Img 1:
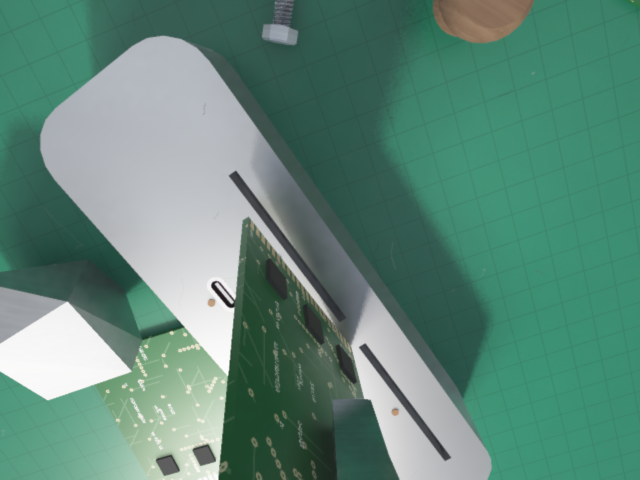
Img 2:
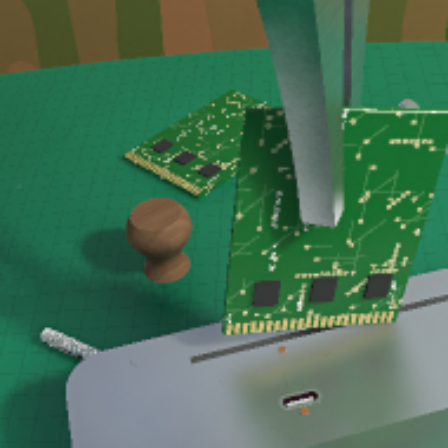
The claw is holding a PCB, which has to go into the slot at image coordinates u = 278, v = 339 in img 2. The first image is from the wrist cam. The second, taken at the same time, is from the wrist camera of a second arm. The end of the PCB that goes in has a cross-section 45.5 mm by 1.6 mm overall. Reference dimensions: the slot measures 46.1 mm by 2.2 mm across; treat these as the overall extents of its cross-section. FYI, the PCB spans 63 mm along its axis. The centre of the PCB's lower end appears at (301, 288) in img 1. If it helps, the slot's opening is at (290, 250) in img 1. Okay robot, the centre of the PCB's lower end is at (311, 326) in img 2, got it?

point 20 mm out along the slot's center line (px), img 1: (286, 284)
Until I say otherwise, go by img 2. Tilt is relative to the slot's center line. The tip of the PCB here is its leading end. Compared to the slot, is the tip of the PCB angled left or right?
Left.
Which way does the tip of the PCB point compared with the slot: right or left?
Left
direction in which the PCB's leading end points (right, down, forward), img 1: [-0.11, -0.46, 0.88]
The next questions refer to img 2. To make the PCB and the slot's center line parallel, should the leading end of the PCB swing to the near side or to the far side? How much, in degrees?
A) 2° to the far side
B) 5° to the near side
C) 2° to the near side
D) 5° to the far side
A
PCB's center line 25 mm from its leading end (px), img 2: (326, 250)
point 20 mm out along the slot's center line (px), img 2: (272, 282)
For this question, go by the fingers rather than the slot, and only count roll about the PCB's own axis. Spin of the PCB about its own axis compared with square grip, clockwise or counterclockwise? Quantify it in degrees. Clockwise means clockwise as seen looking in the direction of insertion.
counterclockwise, 31°
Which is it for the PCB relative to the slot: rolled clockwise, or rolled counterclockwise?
clockwise
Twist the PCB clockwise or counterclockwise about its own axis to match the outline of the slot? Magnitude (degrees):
counterclockwise, 2°
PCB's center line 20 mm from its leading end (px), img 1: (309, 344)
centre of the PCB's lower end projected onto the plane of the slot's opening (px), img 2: (311, 338)
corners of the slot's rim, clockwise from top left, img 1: (228, 175), (236, 170), (346, 317), (339, 322)
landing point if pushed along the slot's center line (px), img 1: (302, 281)
